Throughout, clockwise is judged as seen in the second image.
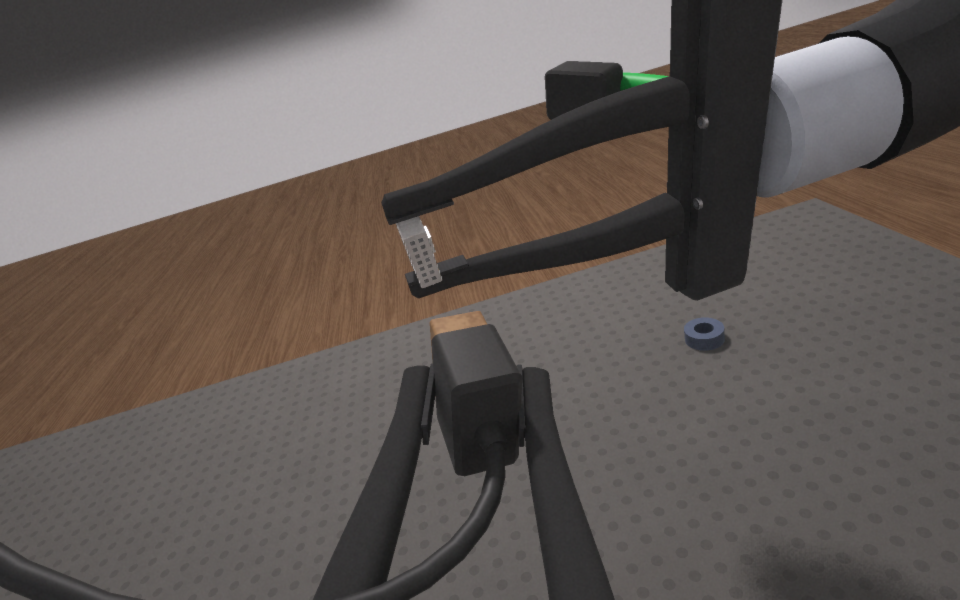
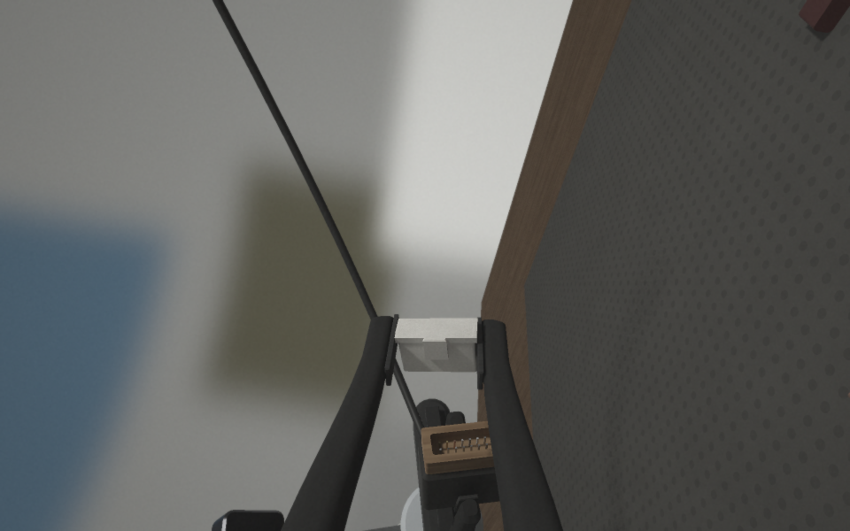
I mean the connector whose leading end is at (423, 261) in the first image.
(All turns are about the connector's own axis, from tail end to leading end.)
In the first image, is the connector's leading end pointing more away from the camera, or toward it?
Toward
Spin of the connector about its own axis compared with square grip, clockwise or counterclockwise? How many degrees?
Clockwise, 3 deg
